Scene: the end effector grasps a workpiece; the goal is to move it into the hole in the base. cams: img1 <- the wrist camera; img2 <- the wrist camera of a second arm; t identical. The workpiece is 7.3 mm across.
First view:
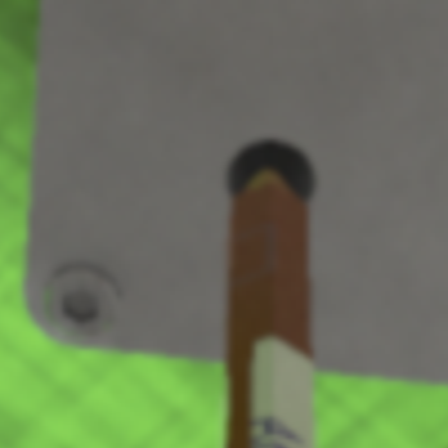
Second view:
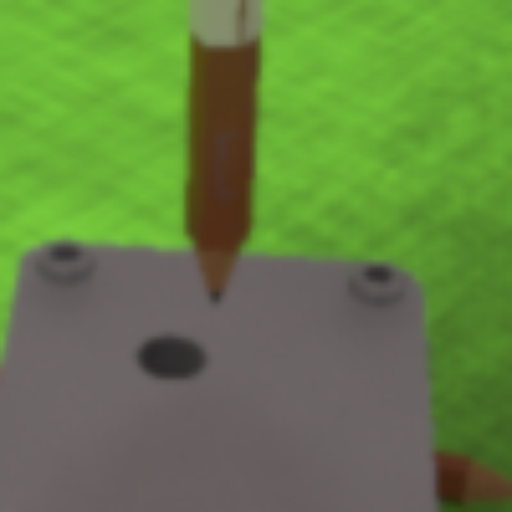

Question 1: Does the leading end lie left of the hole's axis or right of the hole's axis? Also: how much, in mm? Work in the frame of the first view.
Left, 0.4 mm
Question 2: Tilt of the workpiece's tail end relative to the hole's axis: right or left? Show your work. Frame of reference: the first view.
Leading end at (267, 170)
30 mm back along its center line: (267, 345)
If it were straight, that would be at (254, 333)
The difference has a component of 13.5 px right
At about 13.24 px/mm, that's 13.5 / 13.24 = 1.0 mm
Its tail end leans asin(1.0 / 30) = 2° that way, so its leading end points left
Answer: Right
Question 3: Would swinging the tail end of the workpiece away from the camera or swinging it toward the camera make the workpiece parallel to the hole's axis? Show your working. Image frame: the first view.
Leading end at (267, 170)
30 mm back along its center line: (267, 345)
If it were straight, that would be at (254, 333)
The difference has a component of 10.5 px away from the camera
At about 11.67 px/mm, that's 10.5 / 11.67 = 0.9 mm
Its tail end leans asin(0.9 / 30) = 2° that way, so its leading end points toward the camera
Answer: Toward
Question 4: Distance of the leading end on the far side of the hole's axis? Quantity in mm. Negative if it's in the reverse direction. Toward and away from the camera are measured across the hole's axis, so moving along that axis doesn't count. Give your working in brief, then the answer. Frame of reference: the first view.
The first view: leading end at (267, 170), hole at (270, 180)
The second view: leading end at (215, 302), hole at (171, 357)
Let g be the gap along the axis, d the offset away from the first view's camera, and s the offset to the right in the first view
s ≈ -0.4 mm
In the first view it looks -0.8 mm out along the axis: 0.42 g + 0.91 d = -0.8
In the second view it looks 6.4 mm out along the axis: 0.79 g - 0.01 d - 0.61 s = 6.4
Solving: g = 7.7 mm, d = -4.4 mm
Answer: -4.4
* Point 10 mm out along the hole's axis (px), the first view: (267, 228)
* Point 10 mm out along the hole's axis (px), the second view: (176, 286)
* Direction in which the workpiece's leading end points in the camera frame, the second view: [0.00, 0.77, 0.64]
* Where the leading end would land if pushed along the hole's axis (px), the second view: (211, 357)
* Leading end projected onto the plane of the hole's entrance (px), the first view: (270, 134)
